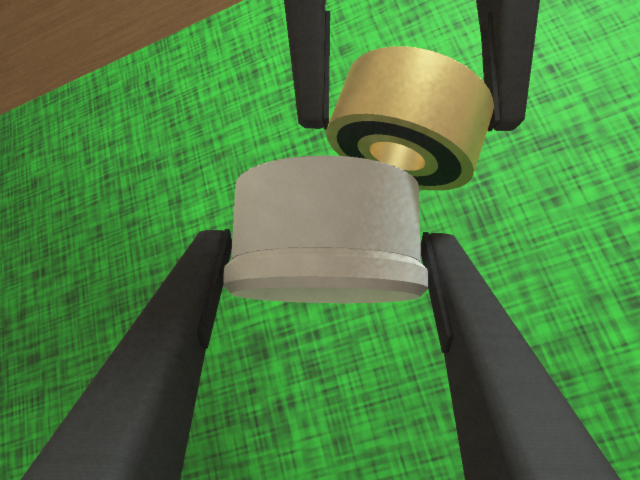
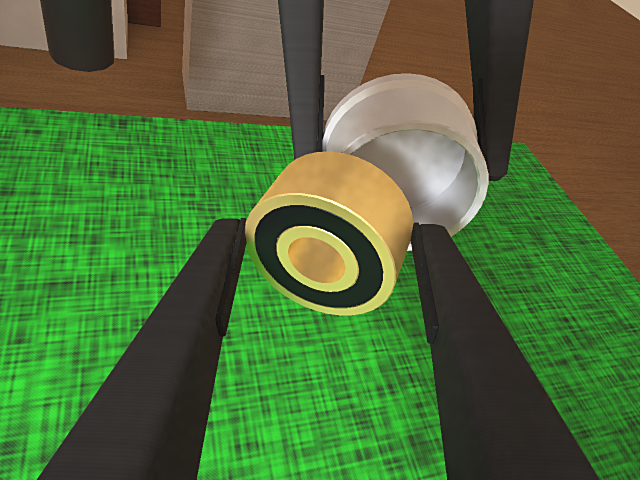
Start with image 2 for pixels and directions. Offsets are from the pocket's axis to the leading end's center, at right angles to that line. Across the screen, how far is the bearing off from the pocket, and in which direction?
17.7 mm to the left

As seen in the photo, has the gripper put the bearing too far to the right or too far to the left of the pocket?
It has put it too far to the left.

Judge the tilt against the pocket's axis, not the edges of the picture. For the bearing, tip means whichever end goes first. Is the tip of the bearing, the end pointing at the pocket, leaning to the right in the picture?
Yes

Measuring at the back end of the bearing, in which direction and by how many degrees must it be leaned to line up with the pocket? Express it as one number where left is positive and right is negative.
-19°

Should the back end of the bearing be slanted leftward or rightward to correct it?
It should be slanted rightward.

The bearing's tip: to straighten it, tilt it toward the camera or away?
Toward, by 3°.

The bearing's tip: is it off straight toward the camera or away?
Away, by 3°.
